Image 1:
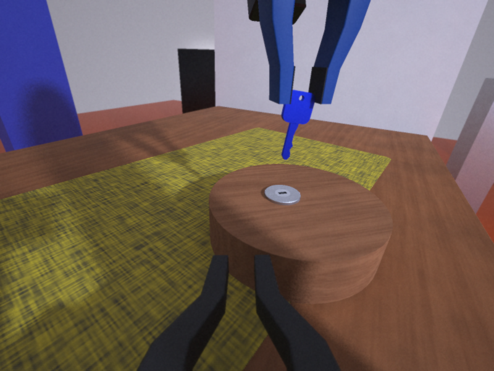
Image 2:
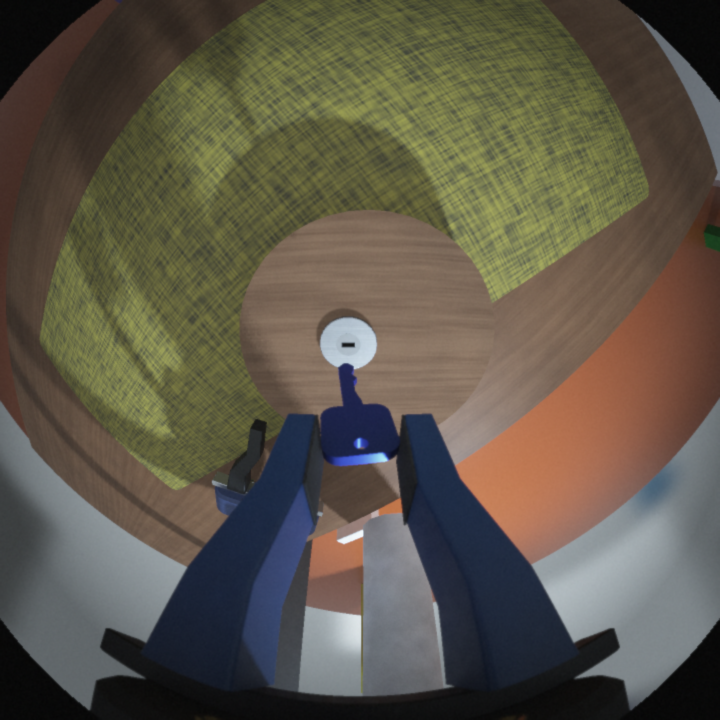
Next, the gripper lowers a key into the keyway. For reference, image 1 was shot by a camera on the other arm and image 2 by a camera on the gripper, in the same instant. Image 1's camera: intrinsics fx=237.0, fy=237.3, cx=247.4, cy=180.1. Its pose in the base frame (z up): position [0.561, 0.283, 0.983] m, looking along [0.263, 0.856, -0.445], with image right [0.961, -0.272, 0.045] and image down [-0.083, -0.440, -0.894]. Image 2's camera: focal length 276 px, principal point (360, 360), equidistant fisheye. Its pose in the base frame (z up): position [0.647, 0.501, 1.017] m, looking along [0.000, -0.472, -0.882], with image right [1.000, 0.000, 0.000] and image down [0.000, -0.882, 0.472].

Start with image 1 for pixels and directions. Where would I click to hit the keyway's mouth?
(282, 192)

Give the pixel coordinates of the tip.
(284, 159)

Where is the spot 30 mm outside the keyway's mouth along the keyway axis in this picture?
(286, 159)

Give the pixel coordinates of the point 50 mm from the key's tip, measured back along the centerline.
(301, 93)

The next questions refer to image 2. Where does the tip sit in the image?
(345, 365)

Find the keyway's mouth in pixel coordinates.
(348, 344)

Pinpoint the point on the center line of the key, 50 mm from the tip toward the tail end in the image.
(362, 455)

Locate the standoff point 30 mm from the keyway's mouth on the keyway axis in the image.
(345, 374)

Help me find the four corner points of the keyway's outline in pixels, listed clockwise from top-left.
(341, 342), (355, 342), (355, 347), (341, 347)

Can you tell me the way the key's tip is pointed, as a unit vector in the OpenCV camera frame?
[-0.14, -0.48, 0.87]

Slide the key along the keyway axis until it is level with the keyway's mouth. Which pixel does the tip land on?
(348, 338)

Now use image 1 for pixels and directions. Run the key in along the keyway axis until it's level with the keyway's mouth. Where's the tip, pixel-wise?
(280, 190)

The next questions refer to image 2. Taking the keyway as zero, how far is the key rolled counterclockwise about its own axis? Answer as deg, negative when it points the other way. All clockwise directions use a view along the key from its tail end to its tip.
0

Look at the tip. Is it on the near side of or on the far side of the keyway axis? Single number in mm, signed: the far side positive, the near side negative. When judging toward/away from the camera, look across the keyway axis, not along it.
-4

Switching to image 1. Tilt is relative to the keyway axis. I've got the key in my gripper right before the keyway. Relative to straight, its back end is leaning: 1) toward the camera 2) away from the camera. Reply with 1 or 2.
2

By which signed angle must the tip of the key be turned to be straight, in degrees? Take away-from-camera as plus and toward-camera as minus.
+3°
